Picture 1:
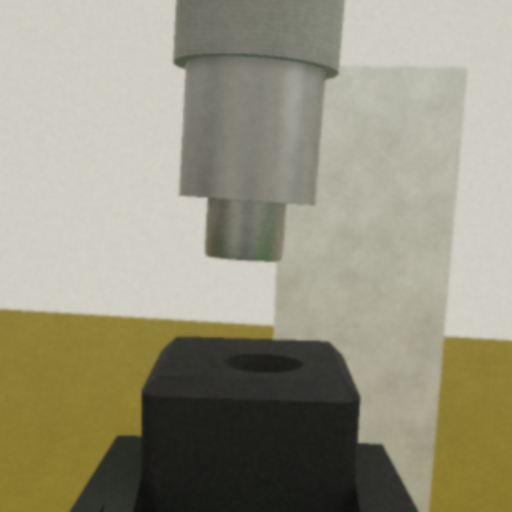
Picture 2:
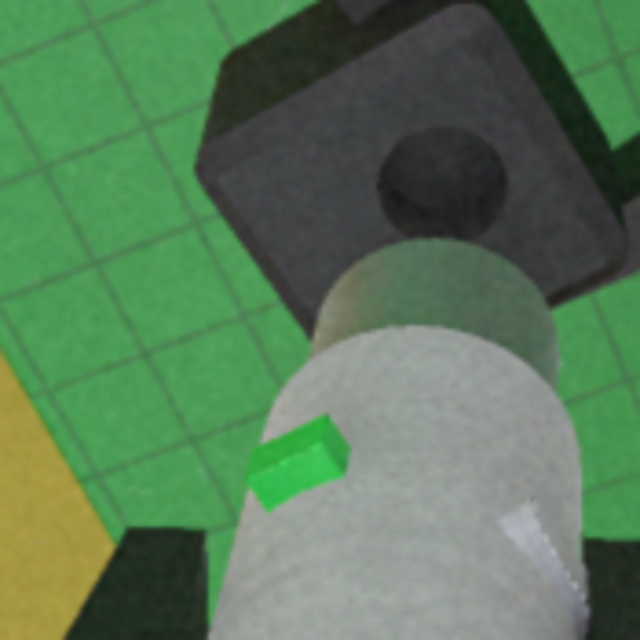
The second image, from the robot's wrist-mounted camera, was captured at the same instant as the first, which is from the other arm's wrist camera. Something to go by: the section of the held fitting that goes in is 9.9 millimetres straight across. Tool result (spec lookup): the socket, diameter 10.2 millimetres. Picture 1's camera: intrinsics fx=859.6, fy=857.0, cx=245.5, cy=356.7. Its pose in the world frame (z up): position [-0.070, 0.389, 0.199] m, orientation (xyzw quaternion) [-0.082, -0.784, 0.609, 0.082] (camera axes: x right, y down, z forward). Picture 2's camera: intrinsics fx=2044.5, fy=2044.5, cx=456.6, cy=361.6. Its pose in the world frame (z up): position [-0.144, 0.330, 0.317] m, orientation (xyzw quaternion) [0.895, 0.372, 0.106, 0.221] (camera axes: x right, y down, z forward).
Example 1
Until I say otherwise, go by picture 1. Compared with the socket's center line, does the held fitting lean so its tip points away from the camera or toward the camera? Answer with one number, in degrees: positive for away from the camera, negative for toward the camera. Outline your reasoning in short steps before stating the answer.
If it were straight, the held fitting would be seen about 83° from end-on
It's seen about 87° from end-on
Its rear end leans 87 - 83 = 4° away from the camera, so its tip points toward the camera
So: -4
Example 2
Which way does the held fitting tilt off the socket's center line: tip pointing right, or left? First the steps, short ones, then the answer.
Tip at (243, 258)
20 mm back along its center line: (254, 93)
If it were straight, that would be at (248, 92)
The difference has a component of 6.2 px right
At about 8.3 px/mm, that's 6.2 / 8.3 = 0.7 mm
Its rear end leans asin(0.7 / 20) = 2° that way, so its tip points left
So: Left
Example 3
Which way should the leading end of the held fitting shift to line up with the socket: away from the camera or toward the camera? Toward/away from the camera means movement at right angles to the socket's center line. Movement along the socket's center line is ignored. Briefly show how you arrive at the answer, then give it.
Picture 1: tip at (243, 258), socket at (262, 362)
Picture 2: tip at (443, 302), socket at (443, 187)
Let g be the gap along the axis, d the offset away from picture 1's camera, and s the offset to the right in picture 1
s ≈ -2.9 mm
In picture 1 it looks 13.0 mm out along the axis: 0.97 g + 0.23 d = 13.0
In picture 2 it looks -0.1 mm across the axis (right is positive): -0.87 d - 0.5 s = -0.1
Solving: g = 13.0 mm, d = 1.8 mm
So: Toward
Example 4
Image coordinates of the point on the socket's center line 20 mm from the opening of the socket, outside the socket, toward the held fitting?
(268, 203)
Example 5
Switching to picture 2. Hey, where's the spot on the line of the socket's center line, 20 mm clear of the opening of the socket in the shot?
(444, 305)
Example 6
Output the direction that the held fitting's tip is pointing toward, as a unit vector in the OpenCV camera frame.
[0.06, -0.48, 0.88]
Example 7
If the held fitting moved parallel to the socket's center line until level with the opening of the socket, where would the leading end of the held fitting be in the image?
(442, 227)
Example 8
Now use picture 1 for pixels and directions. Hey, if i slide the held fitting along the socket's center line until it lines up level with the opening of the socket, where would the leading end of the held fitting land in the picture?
(240, 358)
